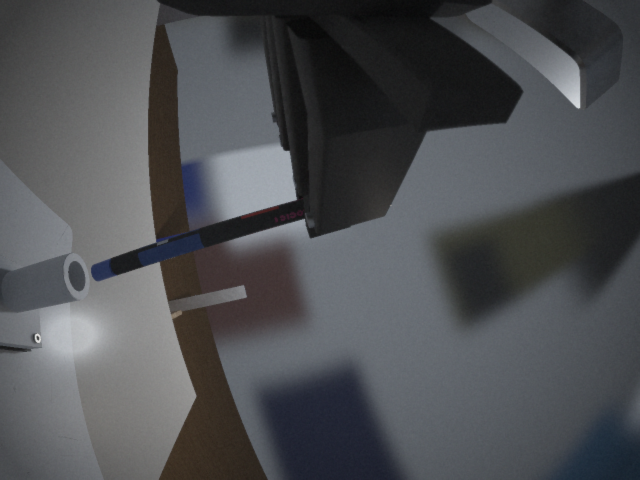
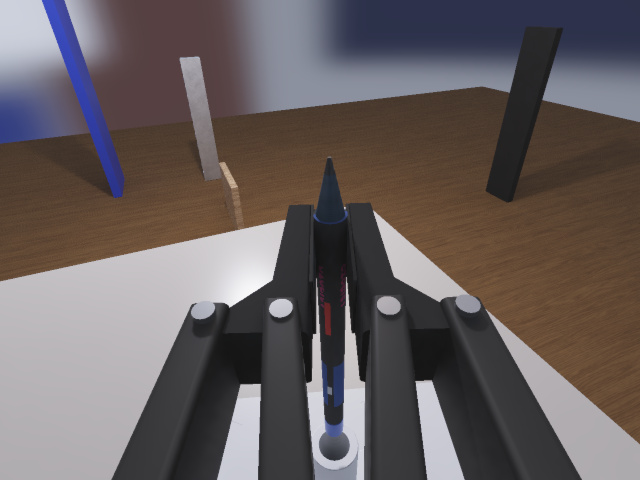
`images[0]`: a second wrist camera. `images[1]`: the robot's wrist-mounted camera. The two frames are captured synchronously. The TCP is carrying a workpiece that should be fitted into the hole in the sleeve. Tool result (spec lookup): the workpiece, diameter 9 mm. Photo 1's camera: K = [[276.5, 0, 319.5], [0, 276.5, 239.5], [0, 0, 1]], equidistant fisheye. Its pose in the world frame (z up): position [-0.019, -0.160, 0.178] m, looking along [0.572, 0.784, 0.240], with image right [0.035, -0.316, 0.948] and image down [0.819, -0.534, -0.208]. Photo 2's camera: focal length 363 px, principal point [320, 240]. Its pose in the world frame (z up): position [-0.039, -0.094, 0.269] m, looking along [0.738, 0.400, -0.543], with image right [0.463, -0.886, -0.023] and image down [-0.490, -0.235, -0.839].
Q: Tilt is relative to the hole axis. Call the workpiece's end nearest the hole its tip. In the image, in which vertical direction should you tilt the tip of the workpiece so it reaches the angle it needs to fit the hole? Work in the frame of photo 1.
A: Up
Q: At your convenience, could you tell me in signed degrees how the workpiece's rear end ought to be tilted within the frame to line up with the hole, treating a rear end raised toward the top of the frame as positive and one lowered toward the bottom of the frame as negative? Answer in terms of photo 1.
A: -4°
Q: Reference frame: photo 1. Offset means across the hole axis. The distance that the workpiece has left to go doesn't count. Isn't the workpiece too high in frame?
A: No
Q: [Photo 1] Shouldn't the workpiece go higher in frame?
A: Yes
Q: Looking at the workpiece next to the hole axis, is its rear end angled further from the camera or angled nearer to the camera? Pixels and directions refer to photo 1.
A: nearer
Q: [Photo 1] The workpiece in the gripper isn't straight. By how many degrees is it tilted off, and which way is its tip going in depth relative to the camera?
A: 6°, tip away from the camera
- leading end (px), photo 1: [95, 273]
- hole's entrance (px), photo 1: [77, 276]
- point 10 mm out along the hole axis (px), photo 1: [91, 272]
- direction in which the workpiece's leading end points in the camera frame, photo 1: [-0.95, 0.28, -0.13]
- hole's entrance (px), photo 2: [334, 444]
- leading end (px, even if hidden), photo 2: [334, 428]
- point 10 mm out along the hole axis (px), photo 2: [334, 433]
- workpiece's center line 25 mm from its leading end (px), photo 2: [333, 404]
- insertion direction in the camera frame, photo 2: [0.02, 0.84, 0.54]
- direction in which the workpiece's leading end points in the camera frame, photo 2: [0.03, 0.76, 0.64]
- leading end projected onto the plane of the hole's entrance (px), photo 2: [334, 441]
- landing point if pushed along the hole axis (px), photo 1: [78, 277]
